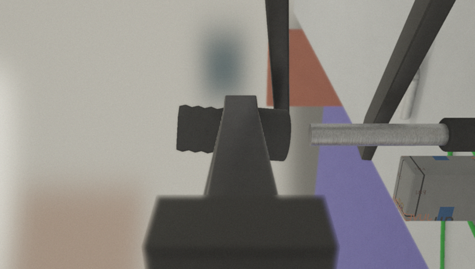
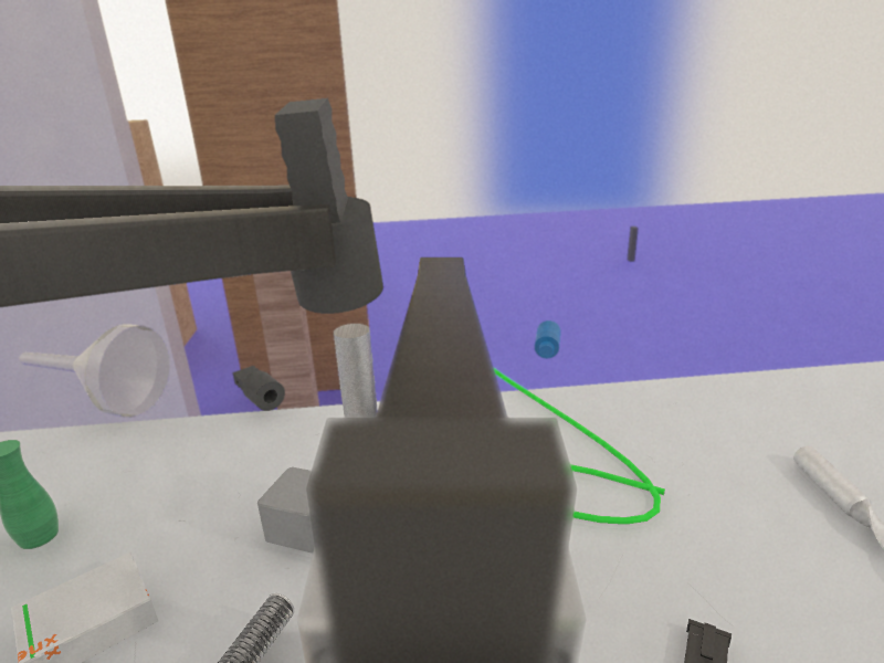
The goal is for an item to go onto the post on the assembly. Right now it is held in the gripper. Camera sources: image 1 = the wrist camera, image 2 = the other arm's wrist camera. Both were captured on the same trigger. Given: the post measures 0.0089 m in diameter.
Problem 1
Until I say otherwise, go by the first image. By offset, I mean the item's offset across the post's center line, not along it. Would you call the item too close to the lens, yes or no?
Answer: Yes

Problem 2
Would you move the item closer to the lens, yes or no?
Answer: No

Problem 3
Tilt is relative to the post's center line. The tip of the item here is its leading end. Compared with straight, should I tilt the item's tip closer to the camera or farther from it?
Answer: Closer to the camera.

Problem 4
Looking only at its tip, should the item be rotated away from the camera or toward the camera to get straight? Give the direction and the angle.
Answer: Toward the camera, 6.6°

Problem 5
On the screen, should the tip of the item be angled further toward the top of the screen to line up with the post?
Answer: Yes
